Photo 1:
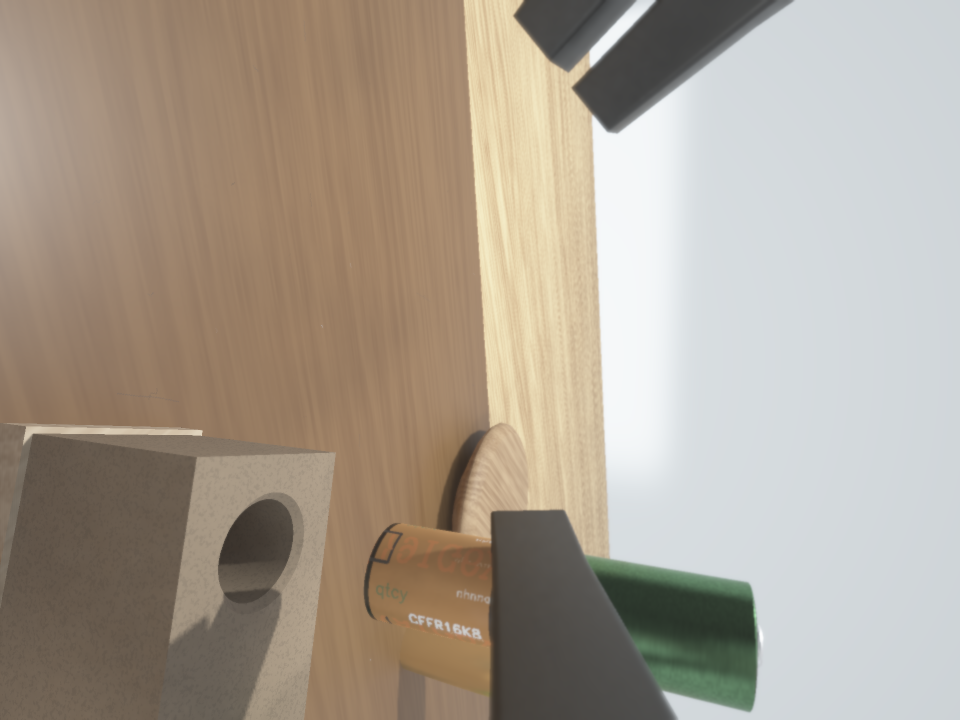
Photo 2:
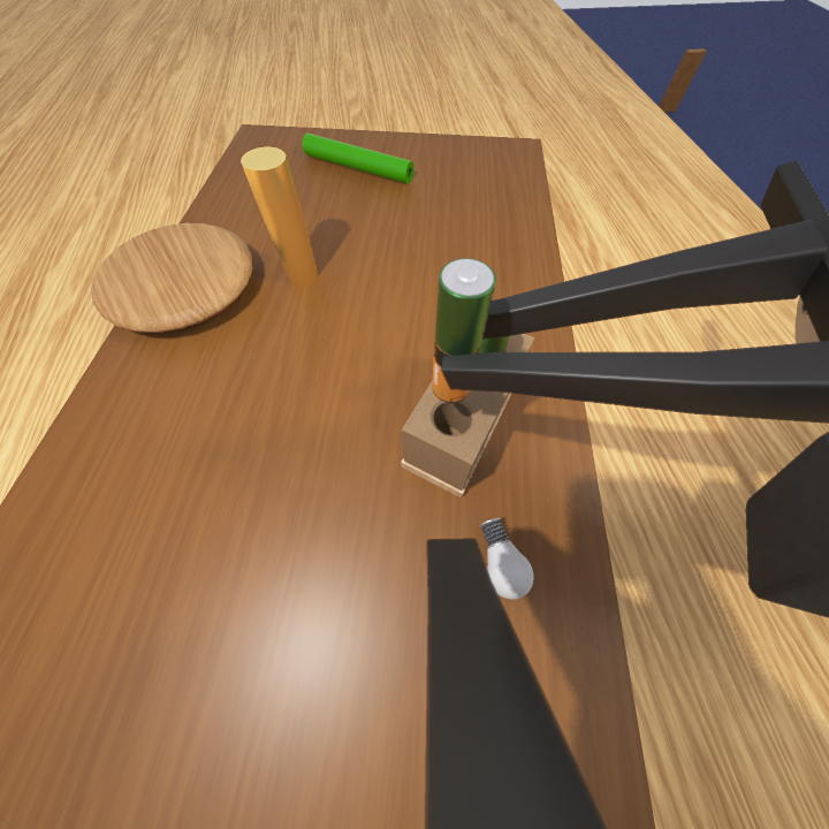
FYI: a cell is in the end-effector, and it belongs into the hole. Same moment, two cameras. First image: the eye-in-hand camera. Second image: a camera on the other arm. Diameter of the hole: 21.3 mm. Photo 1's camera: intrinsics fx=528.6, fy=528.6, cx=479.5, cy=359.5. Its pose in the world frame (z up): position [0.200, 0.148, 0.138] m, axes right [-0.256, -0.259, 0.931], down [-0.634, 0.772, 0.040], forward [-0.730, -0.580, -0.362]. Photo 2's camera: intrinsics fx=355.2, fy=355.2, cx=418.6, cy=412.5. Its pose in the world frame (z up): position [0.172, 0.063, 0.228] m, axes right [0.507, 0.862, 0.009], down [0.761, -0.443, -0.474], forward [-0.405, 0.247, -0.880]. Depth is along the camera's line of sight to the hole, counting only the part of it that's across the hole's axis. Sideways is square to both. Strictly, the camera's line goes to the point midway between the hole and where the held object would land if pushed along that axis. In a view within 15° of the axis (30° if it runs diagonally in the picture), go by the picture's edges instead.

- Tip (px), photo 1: (387, 569)
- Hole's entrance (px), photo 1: (265, 551)
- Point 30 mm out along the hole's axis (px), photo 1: (387, 578)
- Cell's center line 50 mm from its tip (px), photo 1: (650, 624)
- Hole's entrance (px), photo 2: (452, 416)
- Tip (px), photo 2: (450, 386)
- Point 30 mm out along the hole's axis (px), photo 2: (458, 386)
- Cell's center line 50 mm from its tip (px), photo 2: (462, 310)
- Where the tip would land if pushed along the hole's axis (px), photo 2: (446, 414)
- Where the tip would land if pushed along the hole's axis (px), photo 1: (277, 546)
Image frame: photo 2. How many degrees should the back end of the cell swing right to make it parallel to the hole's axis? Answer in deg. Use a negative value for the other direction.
+0.4
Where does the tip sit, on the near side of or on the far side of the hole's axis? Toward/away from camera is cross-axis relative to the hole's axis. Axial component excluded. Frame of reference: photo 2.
Far side
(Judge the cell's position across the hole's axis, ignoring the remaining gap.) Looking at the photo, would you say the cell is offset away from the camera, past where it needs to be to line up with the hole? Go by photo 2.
Yes
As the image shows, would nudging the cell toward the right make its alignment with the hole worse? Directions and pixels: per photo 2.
No
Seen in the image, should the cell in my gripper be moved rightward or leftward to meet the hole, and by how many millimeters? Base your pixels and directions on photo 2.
Rightward, 4 mm
